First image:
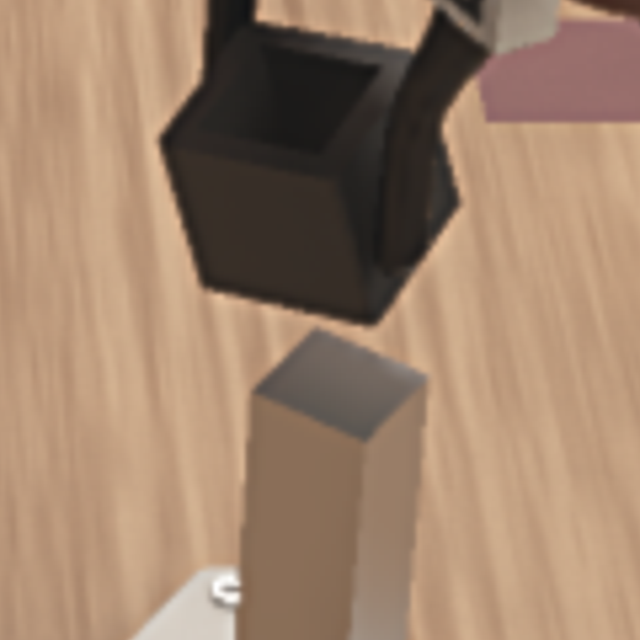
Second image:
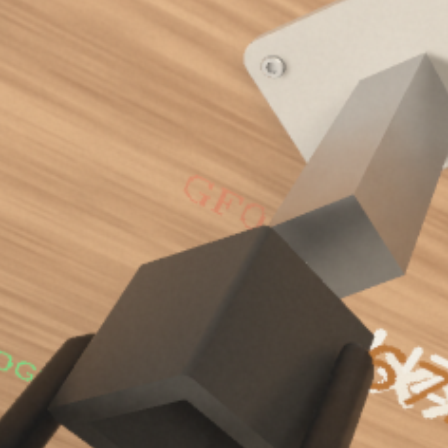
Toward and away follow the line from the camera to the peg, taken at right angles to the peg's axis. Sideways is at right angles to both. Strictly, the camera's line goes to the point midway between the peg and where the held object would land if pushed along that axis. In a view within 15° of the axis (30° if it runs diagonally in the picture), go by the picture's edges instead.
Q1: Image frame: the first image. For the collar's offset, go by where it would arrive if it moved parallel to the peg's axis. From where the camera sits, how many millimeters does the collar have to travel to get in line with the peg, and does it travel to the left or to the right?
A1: 2.0 mm, to the right
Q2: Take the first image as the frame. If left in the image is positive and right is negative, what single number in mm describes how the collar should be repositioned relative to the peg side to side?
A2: -2.0 mm
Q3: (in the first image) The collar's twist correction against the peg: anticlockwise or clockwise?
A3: The twist correction is clockwise.
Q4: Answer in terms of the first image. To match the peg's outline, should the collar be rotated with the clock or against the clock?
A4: with
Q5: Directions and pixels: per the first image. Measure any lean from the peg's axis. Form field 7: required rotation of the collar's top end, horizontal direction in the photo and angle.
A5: Right, 15°
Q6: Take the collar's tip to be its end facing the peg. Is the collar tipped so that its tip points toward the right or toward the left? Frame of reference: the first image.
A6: Its tip points toward the right.
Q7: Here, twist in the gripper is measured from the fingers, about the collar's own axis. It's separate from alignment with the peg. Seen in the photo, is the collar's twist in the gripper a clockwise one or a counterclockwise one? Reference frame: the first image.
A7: It's a counterclockwise twist.
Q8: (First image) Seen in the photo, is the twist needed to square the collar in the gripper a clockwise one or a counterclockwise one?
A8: It's a clockwise twist.
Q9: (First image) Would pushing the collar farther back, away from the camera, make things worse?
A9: Yes
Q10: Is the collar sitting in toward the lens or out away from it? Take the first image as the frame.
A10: out
